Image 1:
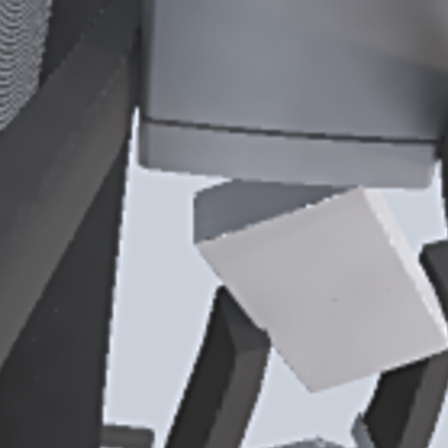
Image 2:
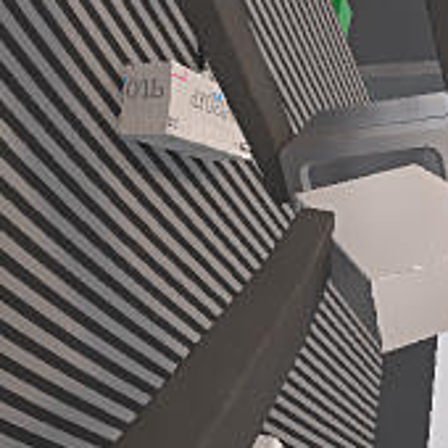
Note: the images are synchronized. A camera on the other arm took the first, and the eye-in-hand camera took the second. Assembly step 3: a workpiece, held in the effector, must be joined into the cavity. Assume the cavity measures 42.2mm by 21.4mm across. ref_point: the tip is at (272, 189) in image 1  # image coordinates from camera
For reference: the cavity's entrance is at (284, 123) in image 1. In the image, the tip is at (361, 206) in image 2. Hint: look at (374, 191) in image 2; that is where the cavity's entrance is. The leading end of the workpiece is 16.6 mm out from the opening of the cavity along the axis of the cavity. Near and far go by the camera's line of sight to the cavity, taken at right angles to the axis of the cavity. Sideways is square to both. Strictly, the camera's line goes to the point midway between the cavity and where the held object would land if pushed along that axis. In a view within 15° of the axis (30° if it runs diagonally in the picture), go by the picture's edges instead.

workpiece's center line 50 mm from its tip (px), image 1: (356, 318)
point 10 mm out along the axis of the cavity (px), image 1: (279, 159)
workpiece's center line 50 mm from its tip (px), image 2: (432, 267)
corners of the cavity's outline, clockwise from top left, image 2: (304, 168), (434, 151), (446, 214), (319, 228)
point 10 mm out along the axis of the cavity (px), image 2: (369, 204)
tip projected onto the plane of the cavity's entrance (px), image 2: (371, 184)
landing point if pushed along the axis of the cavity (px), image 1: (282, 131)

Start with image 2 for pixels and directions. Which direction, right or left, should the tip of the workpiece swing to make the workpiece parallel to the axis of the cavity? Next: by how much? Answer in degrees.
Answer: right, 25°

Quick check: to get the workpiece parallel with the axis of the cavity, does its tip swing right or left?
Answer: right

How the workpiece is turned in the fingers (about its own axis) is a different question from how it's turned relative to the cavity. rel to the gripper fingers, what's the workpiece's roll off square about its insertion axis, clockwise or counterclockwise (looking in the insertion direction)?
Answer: counterclockwise

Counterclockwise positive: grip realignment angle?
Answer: -17°

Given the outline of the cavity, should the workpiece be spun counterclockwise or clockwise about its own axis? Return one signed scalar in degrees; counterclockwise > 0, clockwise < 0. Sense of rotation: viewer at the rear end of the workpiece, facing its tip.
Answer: 3

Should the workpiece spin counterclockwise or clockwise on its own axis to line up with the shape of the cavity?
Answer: counterclockwise

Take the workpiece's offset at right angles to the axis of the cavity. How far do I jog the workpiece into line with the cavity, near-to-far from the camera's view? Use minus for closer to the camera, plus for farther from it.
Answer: +2 mm

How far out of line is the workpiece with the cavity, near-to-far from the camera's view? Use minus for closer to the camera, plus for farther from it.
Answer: -2 mm

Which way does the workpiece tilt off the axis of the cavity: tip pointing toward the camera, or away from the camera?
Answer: away

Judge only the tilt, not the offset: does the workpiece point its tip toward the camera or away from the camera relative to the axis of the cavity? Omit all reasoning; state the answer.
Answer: away

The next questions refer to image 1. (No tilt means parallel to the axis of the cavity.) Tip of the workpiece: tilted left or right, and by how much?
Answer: Left by 30°

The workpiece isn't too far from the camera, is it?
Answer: No, it isn't.

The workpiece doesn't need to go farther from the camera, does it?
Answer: Yes, it does.
